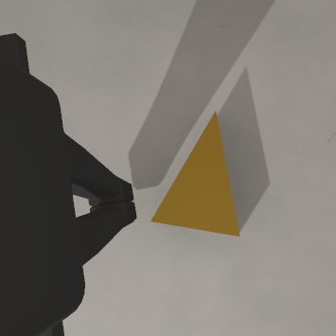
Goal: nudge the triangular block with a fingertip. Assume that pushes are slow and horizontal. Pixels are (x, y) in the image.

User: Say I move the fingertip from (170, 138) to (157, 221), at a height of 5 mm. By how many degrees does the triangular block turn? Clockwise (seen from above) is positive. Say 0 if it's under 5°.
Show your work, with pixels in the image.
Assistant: In the image, it goes mostly down.
The center of mass is at (203, 189).
The push's line passes left of the center of mass.
Pushing down, left of the center of mass, turns it counterclockwise.
Answer: -16
